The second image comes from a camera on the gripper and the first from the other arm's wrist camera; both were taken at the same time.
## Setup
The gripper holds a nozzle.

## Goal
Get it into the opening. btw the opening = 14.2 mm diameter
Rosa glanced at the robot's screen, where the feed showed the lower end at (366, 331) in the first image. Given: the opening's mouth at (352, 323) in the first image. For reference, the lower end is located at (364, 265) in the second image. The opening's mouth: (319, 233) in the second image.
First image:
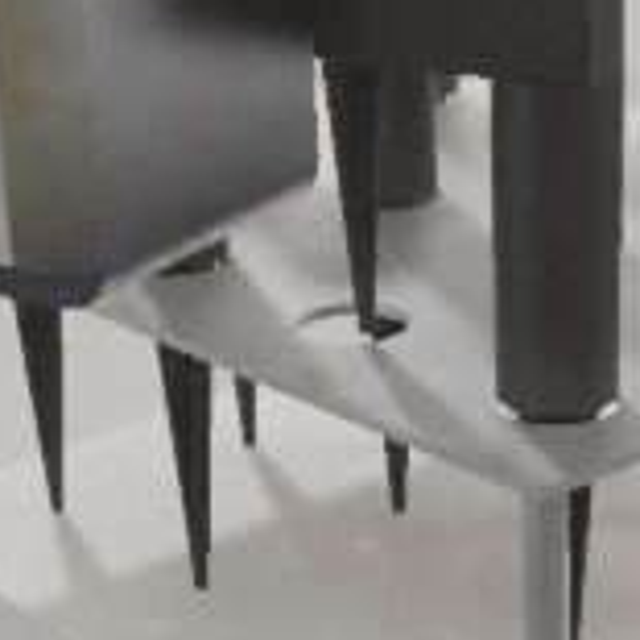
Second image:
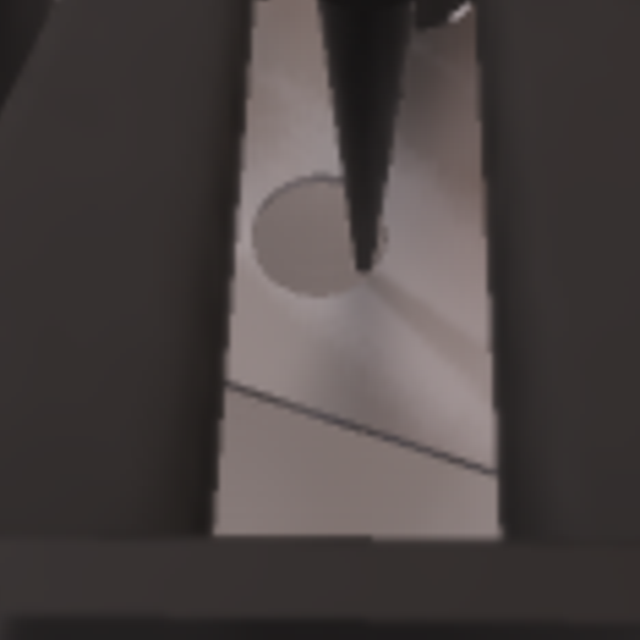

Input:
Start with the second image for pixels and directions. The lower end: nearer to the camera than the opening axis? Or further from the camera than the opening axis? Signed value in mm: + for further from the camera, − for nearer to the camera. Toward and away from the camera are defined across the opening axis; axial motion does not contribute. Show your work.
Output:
The second image: lower end at (364, 265), opening at (319, 233)
The first image: lower end at (366, 331), opening at (352, 323)
Let g be the gap along the axis, d the offset away from the second image's camera, and s the offset to the right in the second image
s ≈ 4.6 mm
In the second image it looks -3.1 mm out along the axis: 0.54 g + 0.84 d - 0.02 s = -3.1
In the first image it looks -1.1 mm out along the axis: 0.94 g + 0.29 d - 0.18 s = -1.1
Solving: g = 1.0 mm, d = -4.2 mm
Answer: -4.2
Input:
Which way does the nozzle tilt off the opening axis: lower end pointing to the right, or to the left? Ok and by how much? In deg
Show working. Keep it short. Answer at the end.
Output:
Lower end at (364, 265)
30 mm back along its center line: (365, 81)
If it were straight, that would be at (367, 77)
The difference has a component of 2.0 px to the left
At about 11.05 px/mm, that's 2.0 / 11.05 = 0.2 mm
Its tail end leans asin(0.2 / 30) = 0° that way
Answer: 0°
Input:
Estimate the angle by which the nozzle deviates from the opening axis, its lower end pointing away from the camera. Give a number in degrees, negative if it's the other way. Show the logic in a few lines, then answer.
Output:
Lower end at (364, 265)
30 mm back along its center line: (365, 81)
If it were straight, that would be at (367, 77)
The difference has a component of 3.7 px nearer to the camera
At about 9.12 px/mm, that's 3.7 / 9.12 = 0.4 mm
Its tail end leans asin(0.4 / 30) = 1° that way, so its lower end points further from the camera
Answer: 1
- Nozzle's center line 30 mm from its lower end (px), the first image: (352, 80)
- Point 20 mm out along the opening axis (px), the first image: (345, 160)
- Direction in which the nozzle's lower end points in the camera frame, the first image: [0.07, 0.89, 0.45]
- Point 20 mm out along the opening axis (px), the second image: (318, 114)
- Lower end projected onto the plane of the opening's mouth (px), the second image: (364, 271)
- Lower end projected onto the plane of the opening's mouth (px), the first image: (366, 340)
